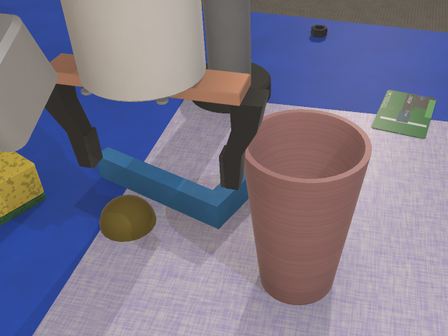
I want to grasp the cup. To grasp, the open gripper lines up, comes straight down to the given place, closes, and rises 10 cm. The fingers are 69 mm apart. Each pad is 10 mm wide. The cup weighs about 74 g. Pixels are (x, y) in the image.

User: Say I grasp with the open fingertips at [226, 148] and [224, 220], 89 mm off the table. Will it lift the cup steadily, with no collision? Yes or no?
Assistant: No
